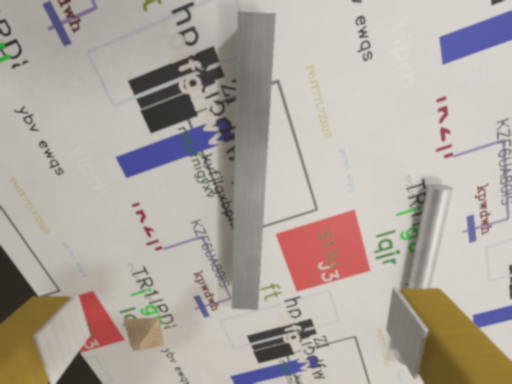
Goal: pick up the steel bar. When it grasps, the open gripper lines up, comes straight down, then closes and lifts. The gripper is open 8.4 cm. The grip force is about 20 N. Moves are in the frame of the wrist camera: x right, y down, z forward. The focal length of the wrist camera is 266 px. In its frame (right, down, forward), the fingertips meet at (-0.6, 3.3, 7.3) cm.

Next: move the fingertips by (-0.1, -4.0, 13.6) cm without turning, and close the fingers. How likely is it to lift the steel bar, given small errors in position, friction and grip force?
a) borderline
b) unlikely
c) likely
c

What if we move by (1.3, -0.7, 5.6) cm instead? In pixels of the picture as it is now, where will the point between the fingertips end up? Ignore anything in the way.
(270, 244)

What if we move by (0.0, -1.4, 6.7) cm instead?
(245, 228)

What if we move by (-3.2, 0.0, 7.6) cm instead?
(188, 250)

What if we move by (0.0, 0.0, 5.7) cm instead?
(244, 259)
